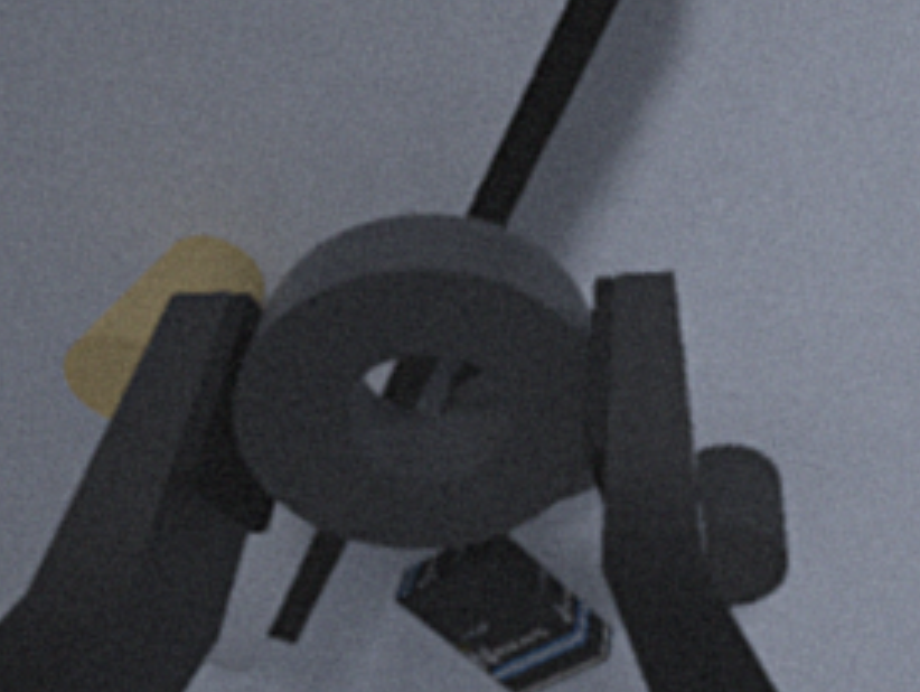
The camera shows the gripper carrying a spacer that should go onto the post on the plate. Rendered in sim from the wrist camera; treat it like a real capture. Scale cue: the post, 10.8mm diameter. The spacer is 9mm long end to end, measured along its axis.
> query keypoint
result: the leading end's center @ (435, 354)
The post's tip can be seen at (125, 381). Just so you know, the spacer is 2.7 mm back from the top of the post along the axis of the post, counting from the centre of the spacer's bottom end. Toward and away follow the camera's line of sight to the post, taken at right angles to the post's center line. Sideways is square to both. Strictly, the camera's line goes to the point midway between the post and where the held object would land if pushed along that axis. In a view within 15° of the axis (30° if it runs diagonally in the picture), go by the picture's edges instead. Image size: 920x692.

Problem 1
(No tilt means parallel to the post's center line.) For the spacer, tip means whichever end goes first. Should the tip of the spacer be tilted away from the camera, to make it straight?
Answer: No
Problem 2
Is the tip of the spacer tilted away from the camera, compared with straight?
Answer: Yes
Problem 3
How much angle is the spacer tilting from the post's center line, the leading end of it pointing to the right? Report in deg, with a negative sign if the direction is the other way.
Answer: -8
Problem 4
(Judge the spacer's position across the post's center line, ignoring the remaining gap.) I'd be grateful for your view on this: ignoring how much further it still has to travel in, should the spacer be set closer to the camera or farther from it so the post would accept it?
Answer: farther
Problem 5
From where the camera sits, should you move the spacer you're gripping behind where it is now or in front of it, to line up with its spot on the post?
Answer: Behind
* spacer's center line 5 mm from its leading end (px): (431, 389)
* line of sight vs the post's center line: 48°
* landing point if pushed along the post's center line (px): (443, 336)
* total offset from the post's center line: 30.6 mm
